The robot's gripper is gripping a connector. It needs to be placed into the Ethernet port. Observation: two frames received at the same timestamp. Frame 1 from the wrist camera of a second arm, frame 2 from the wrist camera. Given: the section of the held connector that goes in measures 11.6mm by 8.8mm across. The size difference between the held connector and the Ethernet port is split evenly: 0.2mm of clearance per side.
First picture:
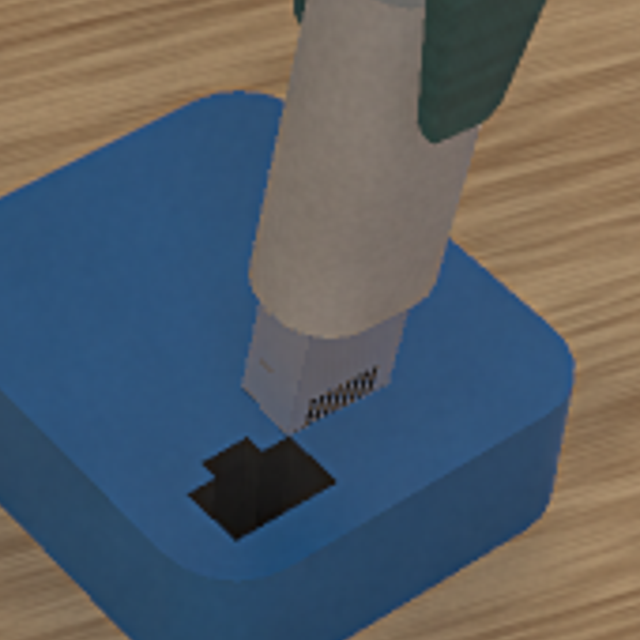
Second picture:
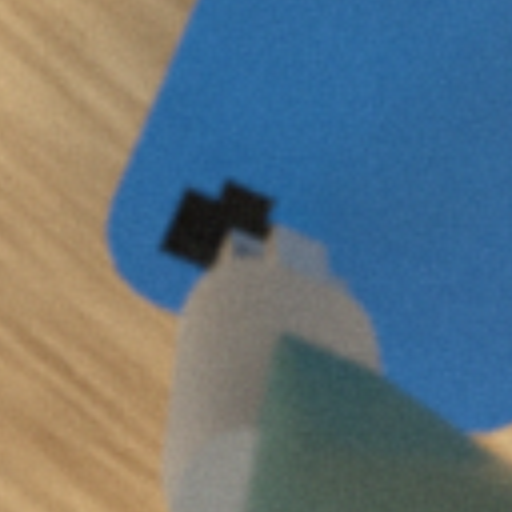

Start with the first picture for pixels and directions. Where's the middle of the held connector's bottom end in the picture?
(314, 386)
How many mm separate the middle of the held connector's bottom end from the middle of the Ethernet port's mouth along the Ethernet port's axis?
10.8 mm
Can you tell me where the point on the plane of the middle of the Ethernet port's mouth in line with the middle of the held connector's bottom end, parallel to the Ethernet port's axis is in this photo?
(306, 466)
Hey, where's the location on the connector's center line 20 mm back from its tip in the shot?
(352, 235)
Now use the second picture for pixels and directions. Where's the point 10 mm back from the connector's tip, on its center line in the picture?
(276, 319)
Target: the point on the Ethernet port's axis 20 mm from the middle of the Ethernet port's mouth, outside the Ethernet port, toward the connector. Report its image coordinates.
(228, 280)
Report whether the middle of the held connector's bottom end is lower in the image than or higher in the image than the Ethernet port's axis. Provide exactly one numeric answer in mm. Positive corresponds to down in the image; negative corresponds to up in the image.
+2.2
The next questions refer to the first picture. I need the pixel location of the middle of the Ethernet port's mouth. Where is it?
(262, 487)
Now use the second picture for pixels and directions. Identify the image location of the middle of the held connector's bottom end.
(275, 286)
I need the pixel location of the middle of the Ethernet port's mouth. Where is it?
(228, 242)
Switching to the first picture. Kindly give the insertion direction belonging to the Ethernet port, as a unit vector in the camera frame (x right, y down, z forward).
[-0.04, 0.64, 0.77]
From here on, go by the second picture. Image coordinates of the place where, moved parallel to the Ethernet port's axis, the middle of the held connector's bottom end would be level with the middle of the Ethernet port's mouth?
(272, 264)
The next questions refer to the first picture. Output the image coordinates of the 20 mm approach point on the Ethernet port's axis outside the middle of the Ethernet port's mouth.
(276, 335)
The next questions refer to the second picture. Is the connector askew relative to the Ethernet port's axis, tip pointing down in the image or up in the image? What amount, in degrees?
6.1 deg up
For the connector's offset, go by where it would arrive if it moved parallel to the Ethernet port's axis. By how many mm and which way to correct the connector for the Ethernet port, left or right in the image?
4.4 mm left
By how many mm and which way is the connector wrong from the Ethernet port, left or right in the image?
4.4 mm right
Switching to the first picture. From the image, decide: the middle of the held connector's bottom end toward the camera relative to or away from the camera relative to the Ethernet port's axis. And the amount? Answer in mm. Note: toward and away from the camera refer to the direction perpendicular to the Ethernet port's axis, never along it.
3.1 mm away
